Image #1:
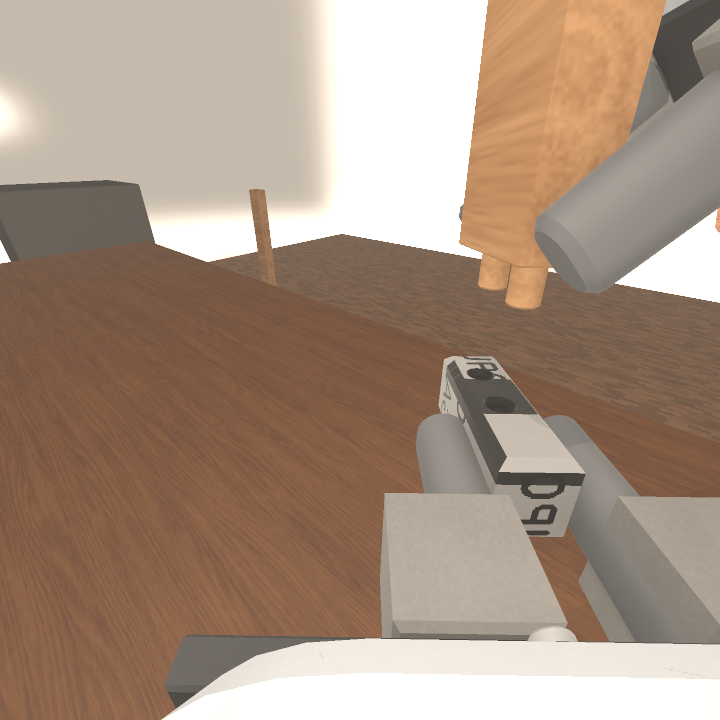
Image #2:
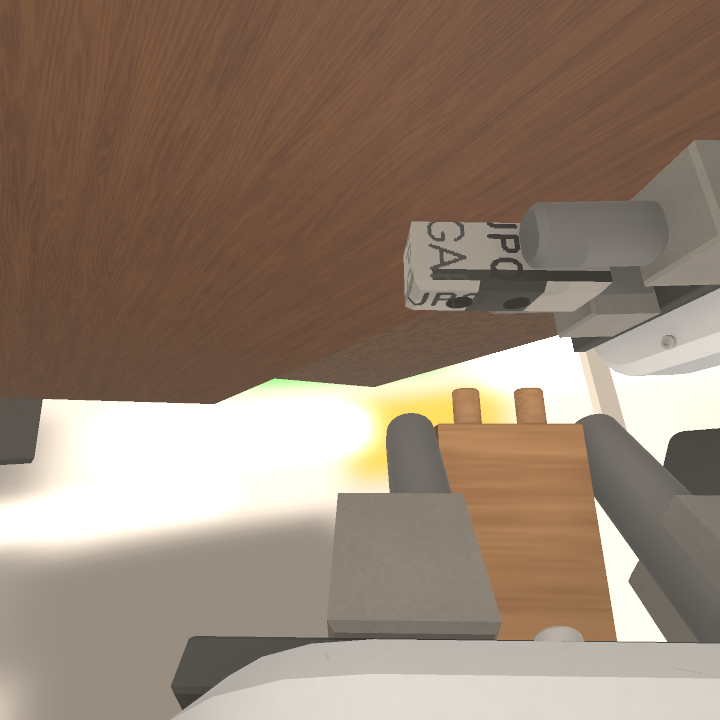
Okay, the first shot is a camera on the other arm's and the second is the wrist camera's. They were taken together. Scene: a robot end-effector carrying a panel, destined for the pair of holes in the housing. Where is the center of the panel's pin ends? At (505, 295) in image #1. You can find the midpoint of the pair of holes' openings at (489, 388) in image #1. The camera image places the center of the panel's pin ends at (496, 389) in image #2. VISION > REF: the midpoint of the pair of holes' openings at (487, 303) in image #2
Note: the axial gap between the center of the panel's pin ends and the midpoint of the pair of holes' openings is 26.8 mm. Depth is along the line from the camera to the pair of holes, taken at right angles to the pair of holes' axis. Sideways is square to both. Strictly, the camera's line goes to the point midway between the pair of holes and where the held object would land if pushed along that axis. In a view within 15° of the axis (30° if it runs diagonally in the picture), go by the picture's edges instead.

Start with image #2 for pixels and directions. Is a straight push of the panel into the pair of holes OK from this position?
No. Roll the panel 4° clockwise, as seen from its tail end. Then slide it straight in.
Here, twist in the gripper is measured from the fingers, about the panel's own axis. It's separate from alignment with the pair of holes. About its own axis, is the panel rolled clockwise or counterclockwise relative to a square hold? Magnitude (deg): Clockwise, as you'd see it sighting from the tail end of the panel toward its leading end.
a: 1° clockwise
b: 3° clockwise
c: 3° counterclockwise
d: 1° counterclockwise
c
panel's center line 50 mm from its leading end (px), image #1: (551, 44)
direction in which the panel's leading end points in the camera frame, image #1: [-0.01, 0.91, 0.42]
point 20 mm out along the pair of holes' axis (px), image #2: (494, 366)
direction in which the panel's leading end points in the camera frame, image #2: [0.01, -0.96, 0.27]
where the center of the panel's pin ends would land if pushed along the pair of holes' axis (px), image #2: (487, 303)
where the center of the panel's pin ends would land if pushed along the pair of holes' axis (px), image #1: (488, 388)
